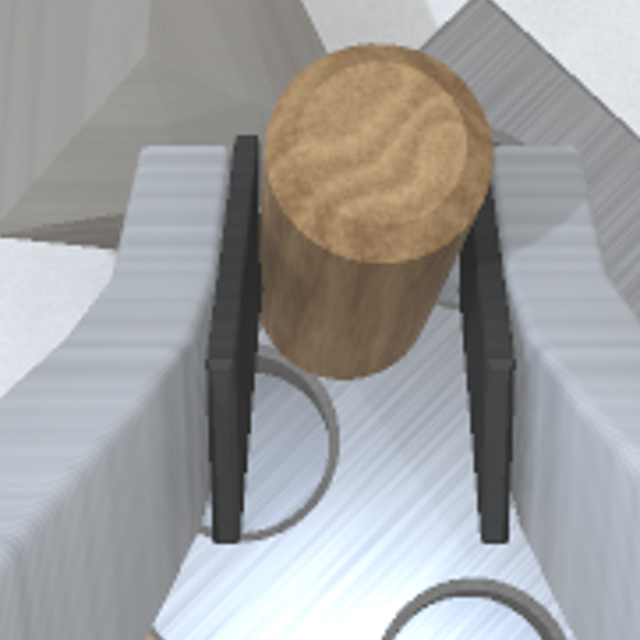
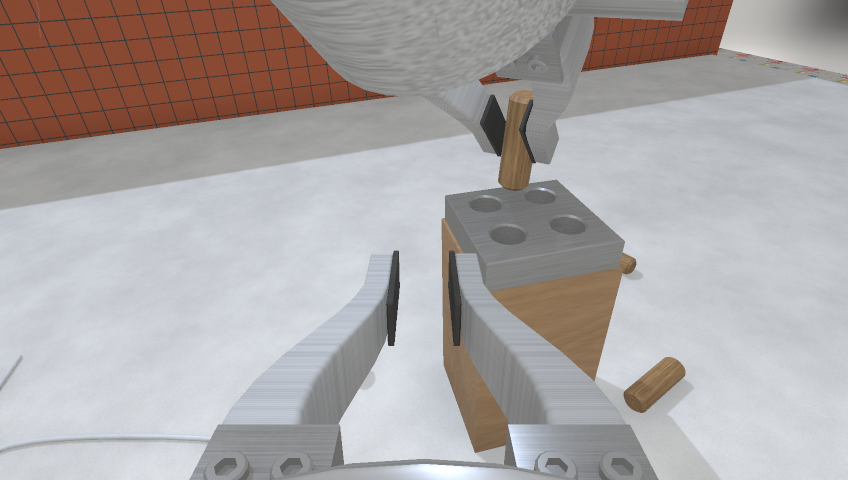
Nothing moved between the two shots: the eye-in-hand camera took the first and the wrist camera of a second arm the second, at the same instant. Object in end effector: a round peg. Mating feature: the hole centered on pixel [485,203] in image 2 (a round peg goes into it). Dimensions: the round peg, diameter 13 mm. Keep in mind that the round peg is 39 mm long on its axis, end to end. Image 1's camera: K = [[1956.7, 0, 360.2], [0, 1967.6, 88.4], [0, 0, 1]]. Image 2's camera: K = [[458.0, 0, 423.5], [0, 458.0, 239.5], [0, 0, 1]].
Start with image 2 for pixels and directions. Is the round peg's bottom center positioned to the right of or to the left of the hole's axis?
Right

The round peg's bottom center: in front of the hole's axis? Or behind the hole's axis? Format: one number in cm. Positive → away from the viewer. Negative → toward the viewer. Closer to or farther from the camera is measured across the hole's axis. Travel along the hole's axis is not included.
+0.6

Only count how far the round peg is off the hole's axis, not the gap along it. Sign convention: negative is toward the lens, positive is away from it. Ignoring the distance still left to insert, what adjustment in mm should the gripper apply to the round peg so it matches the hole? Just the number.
-6

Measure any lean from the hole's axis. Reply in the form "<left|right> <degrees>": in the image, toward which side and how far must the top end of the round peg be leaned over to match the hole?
left 4

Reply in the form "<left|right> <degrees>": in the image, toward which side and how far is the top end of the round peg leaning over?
right 4

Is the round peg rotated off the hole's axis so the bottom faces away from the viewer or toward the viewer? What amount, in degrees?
Away, 1 deg
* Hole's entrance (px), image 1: (240,440)
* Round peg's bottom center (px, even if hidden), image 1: (341,297)
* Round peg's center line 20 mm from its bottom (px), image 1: (359,228)
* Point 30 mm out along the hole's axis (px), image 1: (212,369)
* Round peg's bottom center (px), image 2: (512,185)
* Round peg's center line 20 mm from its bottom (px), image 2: (519,140)
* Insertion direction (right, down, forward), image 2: [0.03, 0.83, 0.55]
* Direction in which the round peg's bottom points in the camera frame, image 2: [-0.03, 0.82, 0.57]
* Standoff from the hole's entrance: 0.6 cm
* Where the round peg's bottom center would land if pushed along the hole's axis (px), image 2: (511,197)
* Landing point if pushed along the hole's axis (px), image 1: (342,314)

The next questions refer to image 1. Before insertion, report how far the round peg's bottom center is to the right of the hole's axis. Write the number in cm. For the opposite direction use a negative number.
+0.8

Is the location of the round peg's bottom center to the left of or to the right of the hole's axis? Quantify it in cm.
Right, 0.8 cm
